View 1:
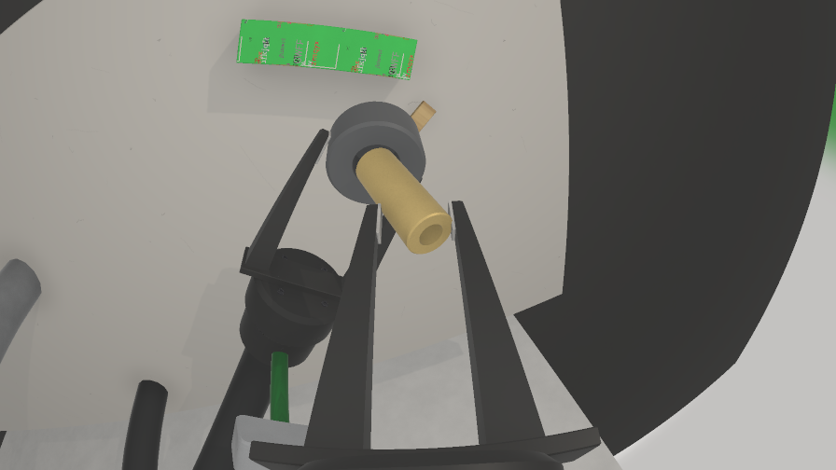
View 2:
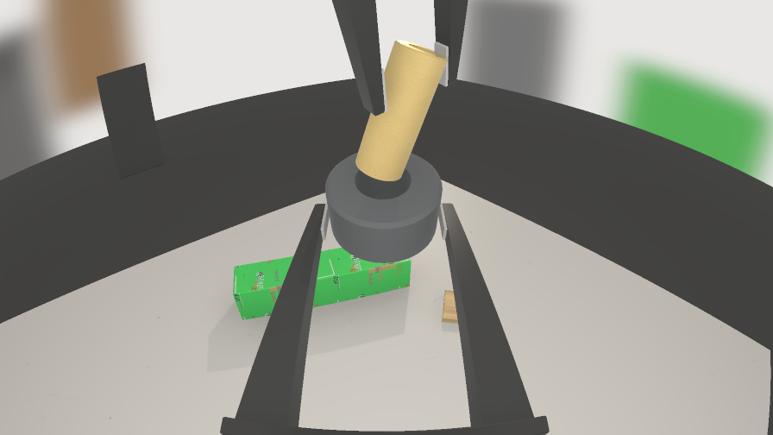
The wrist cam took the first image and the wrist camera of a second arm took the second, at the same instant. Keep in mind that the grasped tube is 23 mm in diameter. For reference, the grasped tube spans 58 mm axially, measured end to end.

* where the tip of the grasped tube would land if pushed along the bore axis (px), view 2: (379, 176)
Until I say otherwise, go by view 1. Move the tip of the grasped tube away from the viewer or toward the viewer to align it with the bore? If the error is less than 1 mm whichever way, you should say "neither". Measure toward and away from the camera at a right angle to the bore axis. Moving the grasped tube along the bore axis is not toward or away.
away
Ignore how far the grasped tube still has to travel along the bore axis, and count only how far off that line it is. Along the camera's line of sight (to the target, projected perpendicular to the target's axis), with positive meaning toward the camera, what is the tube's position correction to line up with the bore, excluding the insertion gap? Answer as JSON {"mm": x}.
{"mm": -2.9}
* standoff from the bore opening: 5.5 mm
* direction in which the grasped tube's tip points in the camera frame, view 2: [-0.30, 0.78, 0.55]
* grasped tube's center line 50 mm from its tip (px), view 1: (421, 223)
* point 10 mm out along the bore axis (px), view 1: (377, 176)
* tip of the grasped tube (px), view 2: (378, 167)
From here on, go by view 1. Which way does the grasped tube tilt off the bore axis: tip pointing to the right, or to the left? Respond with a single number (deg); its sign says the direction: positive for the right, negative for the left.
-21
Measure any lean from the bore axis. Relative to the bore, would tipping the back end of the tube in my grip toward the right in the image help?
No
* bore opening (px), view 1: (376, 165)
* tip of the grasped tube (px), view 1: (376, 166)
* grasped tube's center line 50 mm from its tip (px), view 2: (415, 67)
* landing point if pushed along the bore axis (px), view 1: (375, 161)
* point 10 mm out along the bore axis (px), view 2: (382, 163)
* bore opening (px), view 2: (382, 179)
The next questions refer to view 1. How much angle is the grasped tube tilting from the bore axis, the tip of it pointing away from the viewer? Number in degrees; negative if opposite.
0
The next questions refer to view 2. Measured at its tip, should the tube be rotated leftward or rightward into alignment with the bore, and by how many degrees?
Rightward, 18°
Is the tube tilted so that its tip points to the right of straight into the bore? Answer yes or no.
no
